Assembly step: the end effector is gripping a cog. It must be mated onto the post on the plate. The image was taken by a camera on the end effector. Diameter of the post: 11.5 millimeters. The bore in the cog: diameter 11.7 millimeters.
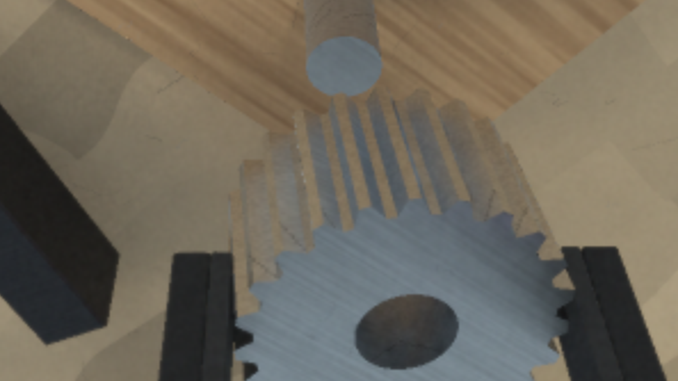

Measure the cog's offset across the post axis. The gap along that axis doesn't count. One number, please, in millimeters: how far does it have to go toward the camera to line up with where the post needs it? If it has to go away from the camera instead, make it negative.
+2.0 mm
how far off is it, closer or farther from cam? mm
farther, 2.0 mm
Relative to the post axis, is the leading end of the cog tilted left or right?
Left
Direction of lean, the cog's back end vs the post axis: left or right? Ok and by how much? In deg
Right, 5 degrees
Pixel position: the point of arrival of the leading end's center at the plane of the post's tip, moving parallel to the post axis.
[360, 76]
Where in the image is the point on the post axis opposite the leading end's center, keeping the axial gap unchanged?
[355, 200]
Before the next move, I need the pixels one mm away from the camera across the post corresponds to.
5.2
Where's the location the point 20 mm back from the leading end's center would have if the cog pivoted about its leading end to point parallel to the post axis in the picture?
[389, 338]
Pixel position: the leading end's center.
[375, 209]
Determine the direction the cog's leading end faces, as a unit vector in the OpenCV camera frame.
[-0.10, -0.49, 0.87]
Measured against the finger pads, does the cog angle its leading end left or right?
Left
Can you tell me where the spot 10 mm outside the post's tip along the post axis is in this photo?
[347, 109]
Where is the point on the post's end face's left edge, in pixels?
[306, 71]
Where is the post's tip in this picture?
[344, 67]
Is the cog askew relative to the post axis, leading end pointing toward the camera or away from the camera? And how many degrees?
Away, 4 degrees
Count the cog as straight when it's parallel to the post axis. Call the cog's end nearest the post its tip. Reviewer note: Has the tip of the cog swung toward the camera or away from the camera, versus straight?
The tip has swung 4° away from the camera.
